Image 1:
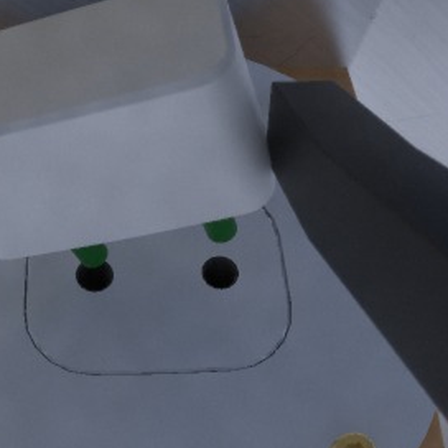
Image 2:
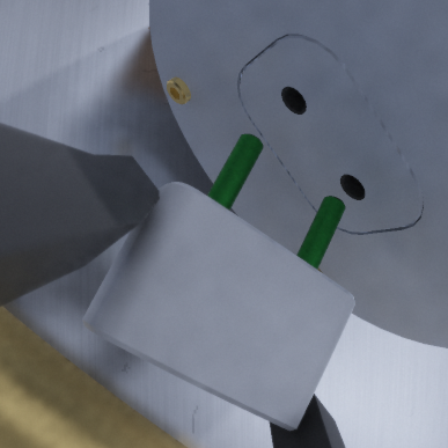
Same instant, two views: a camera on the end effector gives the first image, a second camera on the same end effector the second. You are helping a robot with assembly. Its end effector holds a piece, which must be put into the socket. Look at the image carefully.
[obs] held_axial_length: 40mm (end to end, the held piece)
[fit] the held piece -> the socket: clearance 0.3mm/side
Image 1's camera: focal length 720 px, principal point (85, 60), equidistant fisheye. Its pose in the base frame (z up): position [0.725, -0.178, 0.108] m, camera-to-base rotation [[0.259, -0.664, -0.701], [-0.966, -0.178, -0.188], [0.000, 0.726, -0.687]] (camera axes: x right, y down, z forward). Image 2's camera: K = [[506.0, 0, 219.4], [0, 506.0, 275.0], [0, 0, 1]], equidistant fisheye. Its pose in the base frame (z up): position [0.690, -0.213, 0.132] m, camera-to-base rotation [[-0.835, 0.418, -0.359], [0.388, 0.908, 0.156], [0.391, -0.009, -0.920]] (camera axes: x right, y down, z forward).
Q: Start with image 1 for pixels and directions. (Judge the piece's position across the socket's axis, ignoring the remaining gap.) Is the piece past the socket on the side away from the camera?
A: Yes
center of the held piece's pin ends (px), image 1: (157, 244)
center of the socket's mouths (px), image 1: (157, 274)
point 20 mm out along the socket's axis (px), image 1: (170, 204)
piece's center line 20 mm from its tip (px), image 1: (111, 168)
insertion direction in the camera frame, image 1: [0.00, 0.69, 0.73]
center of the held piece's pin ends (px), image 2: (296, 171)
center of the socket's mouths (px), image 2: (324, 144)
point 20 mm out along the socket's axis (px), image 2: (247, 209)
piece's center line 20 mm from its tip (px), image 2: (245, 271)
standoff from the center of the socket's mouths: 7.6 mm
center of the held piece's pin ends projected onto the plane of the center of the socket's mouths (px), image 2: (322, 148)
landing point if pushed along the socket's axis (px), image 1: (153, 268)
